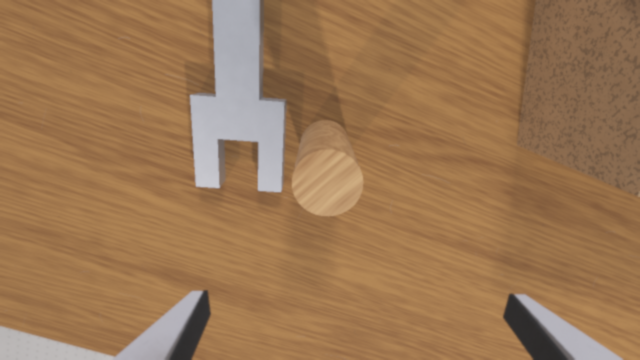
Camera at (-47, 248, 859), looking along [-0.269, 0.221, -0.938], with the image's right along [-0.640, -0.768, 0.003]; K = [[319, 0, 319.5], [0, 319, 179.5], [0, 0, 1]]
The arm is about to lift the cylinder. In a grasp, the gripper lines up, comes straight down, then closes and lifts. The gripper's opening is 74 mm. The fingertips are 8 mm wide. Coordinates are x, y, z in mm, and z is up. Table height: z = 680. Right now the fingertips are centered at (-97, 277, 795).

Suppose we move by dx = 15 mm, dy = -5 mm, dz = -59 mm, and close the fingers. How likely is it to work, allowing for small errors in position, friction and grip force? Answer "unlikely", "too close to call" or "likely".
likely

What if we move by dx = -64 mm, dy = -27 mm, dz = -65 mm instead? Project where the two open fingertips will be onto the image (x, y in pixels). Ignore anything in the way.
(392, 259) and (547, 260)

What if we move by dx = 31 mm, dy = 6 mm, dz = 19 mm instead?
(21, 287) and (450, 292)

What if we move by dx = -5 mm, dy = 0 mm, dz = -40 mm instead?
(253, 233) and (452, 235)

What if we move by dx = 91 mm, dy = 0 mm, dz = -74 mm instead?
(100, 24) and (290, 27)
